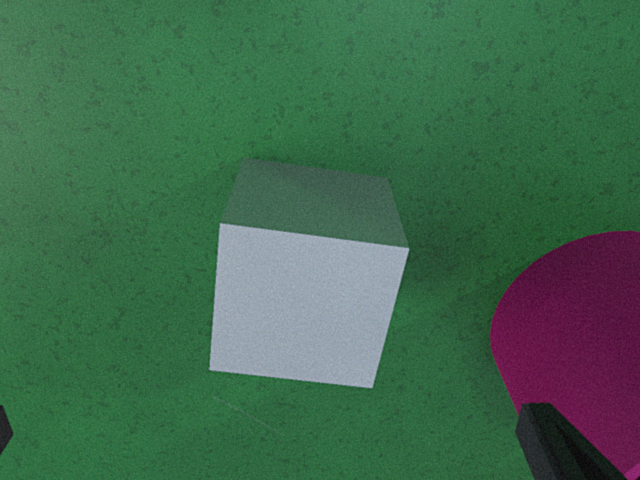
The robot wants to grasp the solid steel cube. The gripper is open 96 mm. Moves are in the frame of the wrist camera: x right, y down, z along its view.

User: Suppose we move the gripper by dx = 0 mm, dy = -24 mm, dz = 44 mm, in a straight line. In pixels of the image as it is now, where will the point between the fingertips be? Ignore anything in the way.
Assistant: (279, 277)

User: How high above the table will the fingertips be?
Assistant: 50 mm

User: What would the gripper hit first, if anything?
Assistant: Nothing

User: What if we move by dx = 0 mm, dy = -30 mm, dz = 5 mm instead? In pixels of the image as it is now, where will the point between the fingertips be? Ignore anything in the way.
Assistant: (266, 258)

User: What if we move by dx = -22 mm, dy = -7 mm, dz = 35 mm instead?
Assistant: (191, 342)

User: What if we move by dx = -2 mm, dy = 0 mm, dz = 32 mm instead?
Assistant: (267, 375)

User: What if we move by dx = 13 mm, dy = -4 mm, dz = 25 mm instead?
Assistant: (330, 365)

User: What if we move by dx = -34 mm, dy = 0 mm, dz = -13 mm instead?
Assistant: (46, 444)

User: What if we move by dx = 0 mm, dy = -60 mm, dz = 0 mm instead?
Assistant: (264, 99)
